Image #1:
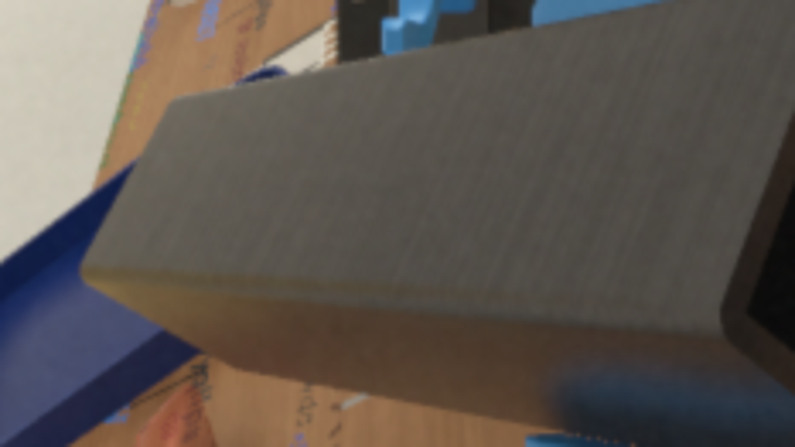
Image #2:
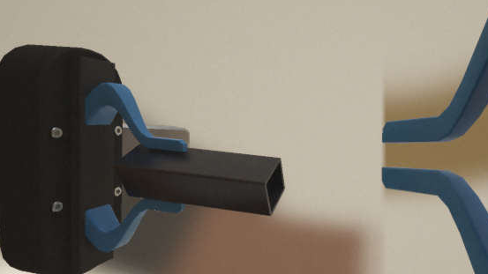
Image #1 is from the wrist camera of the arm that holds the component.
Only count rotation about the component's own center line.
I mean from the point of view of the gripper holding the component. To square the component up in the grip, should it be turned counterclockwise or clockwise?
counterclockwise
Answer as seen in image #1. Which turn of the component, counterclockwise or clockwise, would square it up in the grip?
counterclockwise
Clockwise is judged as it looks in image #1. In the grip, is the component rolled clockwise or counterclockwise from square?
clockwise
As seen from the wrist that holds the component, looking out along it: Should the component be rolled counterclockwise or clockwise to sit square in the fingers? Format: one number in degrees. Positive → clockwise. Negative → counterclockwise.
-29
